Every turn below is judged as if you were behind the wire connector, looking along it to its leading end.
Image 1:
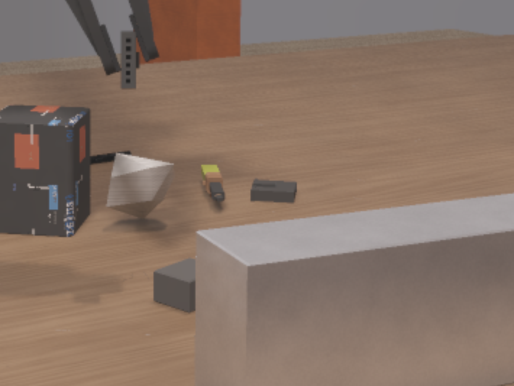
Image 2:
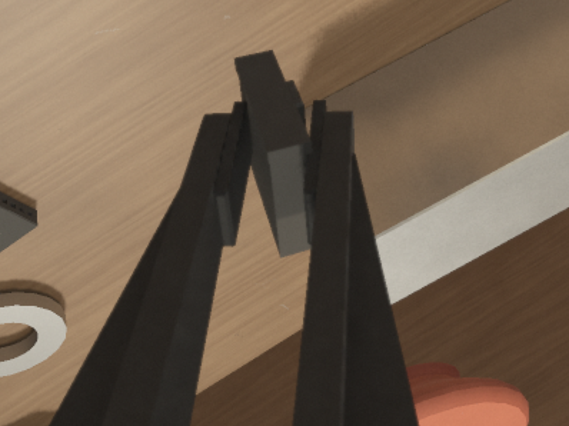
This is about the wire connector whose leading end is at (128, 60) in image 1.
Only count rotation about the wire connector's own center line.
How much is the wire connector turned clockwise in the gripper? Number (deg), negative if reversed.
-19.6
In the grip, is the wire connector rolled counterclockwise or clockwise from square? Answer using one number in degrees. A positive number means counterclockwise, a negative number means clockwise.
+19.6
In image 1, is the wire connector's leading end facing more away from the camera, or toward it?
toward
